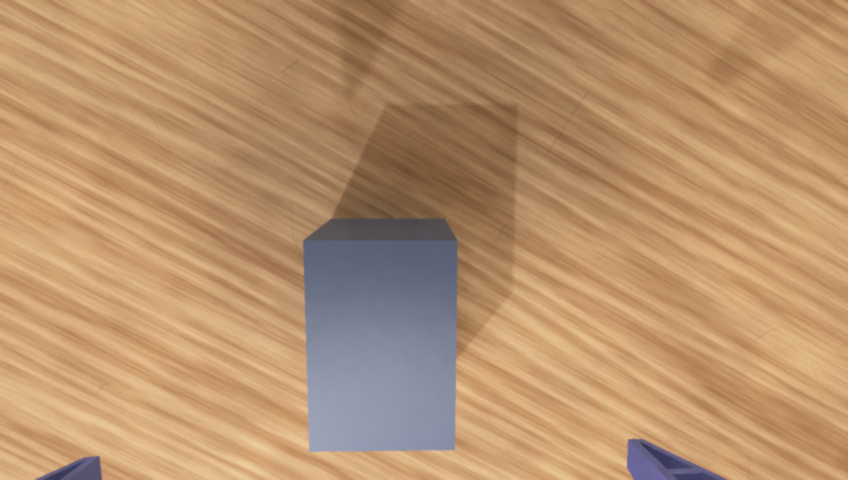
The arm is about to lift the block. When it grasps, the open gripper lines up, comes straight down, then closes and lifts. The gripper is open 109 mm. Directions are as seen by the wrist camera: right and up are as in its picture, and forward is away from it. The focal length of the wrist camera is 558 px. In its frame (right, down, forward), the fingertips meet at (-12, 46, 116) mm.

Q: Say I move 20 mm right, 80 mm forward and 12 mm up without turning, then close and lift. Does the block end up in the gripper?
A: Yes

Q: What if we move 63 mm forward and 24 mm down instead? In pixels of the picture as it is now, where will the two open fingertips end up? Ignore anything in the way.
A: (215, 464) and (556, 453)

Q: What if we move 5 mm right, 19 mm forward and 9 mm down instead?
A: (167, 475) and (620, 460)

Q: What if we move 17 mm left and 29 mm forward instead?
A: (101, 423) and (522, 410)
